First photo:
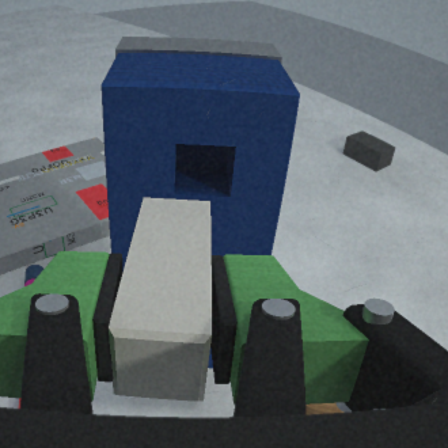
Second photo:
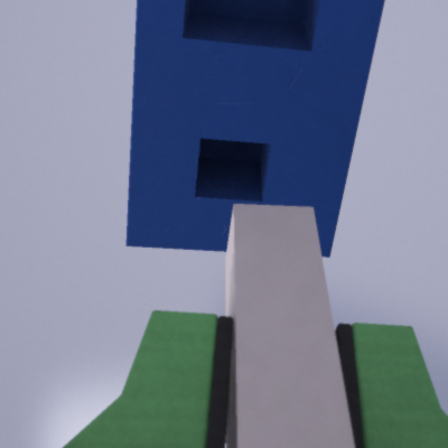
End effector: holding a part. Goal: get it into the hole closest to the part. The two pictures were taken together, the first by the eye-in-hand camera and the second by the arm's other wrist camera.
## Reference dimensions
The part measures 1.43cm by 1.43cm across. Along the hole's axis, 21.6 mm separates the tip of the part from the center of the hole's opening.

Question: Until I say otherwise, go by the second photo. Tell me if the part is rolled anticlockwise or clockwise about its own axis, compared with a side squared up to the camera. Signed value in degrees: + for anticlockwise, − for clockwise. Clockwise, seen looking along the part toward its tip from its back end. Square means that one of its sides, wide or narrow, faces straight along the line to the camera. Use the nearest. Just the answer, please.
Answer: -11.0

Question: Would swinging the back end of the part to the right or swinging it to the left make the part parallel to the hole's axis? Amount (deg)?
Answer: left, 1.1 deg

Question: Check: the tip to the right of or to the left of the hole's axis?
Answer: right

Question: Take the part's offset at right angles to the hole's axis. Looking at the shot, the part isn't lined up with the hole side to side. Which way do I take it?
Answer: Left

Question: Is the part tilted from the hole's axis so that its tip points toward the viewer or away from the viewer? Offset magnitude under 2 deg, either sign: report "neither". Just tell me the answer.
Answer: toward

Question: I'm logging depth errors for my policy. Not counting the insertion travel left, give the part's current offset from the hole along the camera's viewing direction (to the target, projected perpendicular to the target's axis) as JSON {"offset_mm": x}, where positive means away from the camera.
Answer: {"offset_mm": -1.4}

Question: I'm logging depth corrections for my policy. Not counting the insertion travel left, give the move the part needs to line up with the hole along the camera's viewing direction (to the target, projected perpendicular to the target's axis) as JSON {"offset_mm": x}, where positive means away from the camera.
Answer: {"offset_mm": 1.4}
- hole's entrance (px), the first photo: [204, 171]
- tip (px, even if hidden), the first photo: [176, 226]
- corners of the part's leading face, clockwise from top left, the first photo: [148, 199], [205, 203], [202, 251], [148, 248]
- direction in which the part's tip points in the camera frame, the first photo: [0.07, -0.53, 0.84]
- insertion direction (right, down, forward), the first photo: [0.04, -0.64, 0.77]
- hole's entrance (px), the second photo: [232, 170]
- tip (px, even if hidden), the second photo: [268, 230]
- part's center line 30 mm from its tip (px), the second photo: [281, 389]
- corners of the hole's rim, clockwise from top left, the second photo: [200, 138], [271, 143], [262, 201], [194, 196]
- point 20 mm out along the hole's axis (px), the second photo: [231, 231]
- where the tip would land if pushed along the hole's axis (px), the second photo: [264, 164]
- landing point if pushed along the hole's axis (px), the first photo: [178, 177]

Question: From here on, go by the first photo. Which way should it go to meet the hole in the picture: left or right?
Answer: Right

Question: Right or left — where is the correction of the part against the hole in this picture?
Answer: Right
